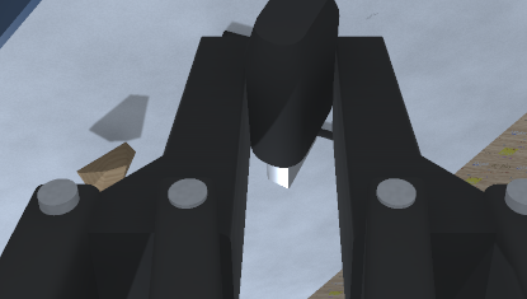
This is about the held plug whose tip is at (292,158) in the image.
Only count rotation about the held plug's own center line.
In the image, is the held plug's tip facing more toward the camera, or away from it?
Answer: away

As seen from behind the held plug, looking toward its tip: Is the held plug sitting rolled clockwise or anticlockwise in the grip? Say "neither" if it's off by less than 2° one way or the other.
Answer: clockwise

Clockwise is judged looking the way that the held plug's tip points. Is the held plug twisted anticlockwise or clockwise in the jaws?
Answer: clockwise
